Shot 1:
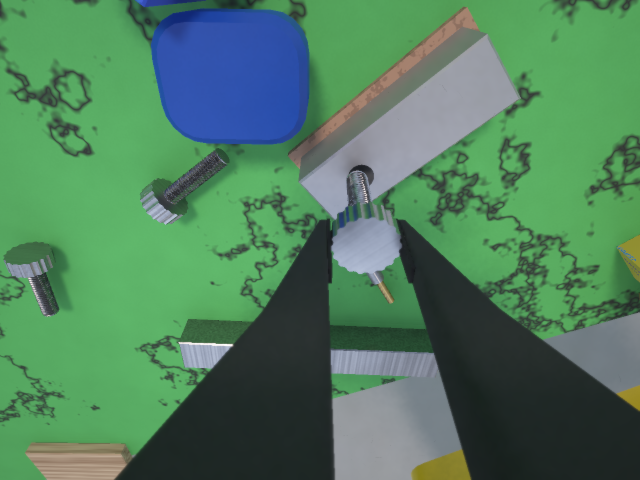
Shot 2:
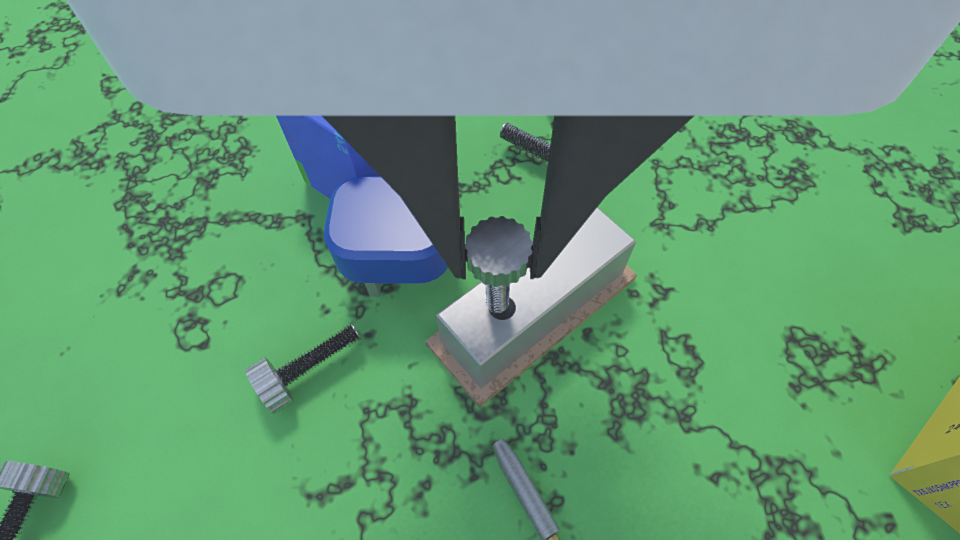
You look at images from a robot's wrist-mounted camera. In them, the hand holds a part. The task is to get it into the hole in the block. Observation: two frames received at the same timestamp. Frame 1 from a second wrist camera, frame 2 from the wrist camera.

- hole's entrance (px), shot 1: (361, 177)
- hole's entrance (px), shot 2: (502, 307)
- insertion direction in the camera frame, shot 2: [0.01, 0.49, 0.87]
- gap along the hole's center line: 3 mm
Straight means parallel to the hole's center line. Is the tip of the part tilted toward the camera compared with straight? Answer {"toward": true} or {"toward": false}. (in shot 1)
{"toward": true}
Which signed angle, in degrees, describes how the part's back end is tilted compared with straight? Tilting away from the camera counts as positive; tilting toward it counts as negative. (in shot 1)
+1.8°
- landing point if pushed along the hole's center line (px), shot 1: (356, 176)
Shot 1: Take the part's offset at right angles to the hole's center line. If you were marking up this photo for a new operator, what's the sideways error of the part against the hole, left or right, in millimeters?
Left, 2 mm
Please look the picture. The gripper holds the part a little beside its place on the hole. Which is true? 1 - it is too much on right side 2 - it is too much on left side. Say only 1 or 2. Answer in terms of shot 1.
2
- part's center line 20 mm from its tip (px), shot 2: (498, 276)
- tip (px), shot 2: (497, 302)
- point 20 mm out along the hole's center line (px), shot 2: (503, 279)
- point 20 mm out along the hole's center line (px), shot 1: (366, 203)
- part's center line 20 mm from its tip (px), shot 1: (361, 209)
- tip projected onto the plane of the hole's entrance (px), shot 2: (497, 306)
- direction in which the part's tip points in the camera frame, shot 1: [0.02, -0.59, 0.81]
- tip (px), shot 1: (356, 180)
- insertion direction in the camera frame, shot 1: [0.01, -0.56, 0.83]
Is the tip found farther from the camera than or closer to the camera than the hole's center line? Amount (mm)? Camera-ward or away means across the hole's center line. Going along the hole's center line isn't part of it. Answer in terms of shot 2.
0 mm
